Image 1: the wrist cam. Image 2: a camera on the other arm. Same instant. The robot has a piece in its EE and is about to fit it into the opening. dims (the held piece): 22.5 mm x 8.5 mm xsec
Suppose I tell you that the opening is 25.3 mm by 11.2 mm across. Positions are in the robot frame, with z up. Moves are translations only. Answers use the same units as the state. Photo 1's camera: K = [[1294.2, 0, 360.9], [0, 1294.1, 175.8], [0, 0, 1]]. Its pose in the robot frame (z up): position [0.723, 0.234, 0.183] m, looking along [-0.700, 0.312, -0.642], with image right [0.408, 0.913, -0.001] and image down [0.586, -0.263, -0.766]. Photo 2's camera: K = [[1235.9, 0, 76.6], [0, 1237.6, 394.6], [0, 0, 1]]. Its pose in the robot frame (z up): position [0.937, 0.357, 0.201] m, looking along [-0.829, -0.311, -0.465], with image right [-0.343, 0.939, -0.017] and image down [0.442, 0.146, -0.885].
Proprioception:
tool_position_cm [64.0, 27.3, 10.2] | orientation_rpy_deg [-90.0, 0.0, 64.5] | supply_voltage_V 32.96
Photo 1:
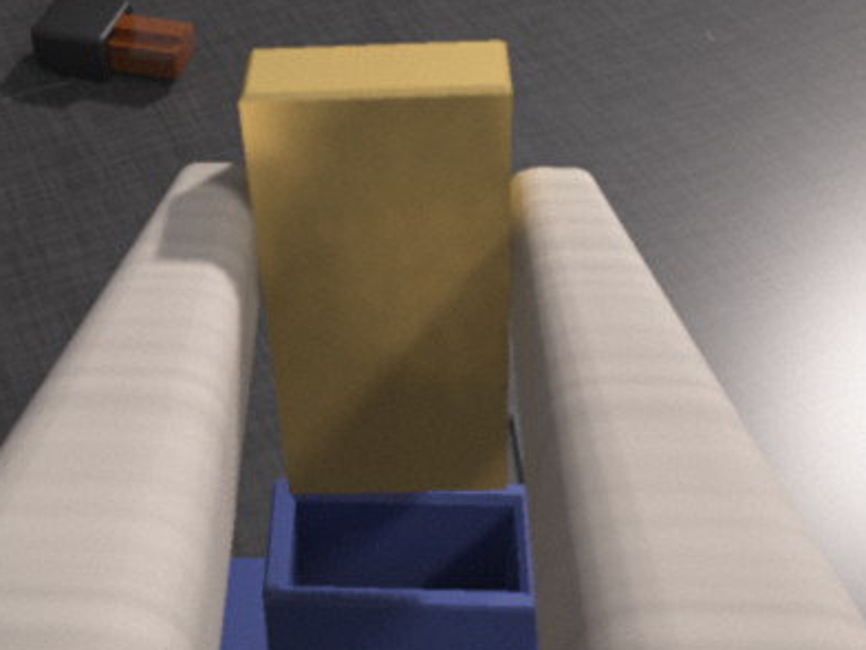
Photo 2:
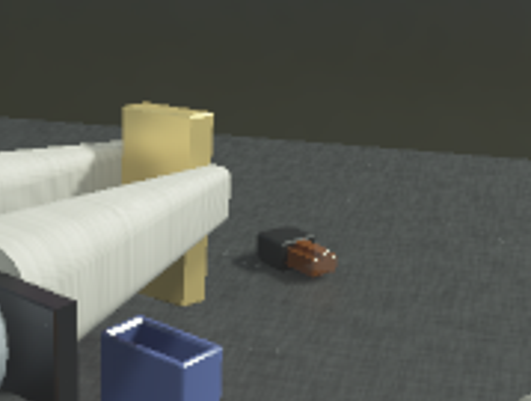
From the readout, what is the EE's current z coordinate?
10.2
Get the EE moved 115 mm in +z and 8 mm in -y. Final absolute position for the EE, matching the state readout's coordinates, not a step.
[64.0, 26.5, 21.7]
